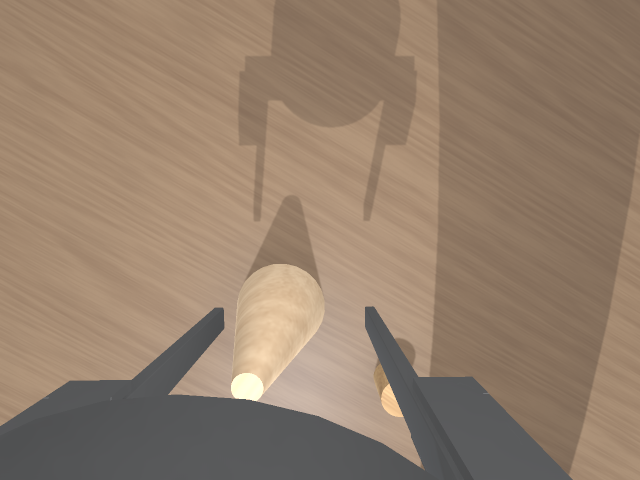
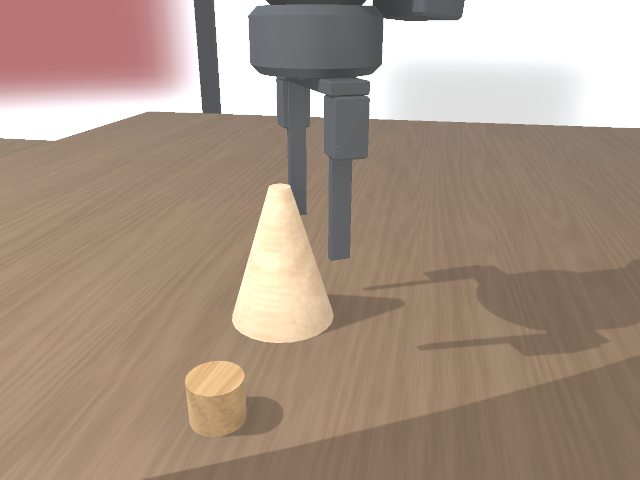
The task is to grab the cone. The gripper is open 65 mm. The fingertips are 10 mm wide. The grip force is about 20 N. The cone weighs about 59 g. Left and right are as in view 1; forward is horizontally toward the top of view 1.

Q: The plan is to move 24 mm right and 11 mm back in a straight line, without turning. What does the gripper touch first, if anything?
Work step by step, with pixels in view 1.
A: Path of the gripper's tip: [294, 317] to [346, 339]
Height above the table: 56 mm to 56 mm
After 9 mm, a finger hits the cone at [240, 335].
Answer: The cone
